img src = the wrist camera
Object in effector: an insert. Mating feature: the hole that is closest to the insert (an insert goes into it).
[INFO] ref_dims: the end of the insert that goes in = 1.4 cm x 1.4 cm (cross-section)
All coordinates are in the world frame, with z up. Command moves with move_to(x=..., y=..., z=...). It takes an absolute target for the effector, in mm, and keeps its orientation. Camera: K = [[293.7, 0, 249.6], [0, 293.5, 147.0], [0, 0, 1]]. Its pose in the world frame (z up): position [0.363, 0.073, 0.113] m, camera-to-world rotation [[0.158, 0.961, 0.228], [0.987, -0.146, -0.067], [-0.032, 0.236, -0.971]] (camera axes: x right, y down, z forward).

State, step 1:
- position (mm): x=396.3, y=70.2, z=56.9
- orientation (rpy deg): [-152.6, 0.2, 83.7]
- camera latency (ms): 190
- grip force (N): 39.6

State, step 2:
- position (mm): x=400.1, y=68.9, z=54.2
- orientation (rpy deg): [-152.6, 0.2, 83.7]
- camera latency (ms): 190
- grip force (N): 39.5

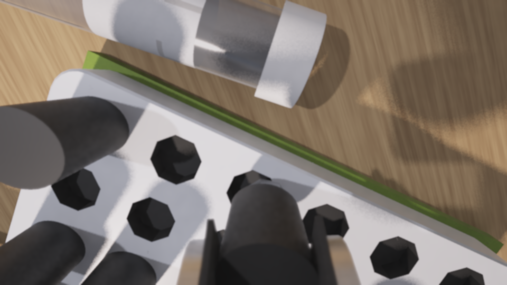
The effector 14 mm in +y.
move_to(x=400.1, y=82.9, z=54.2)
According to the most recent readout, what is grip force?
39.5 N
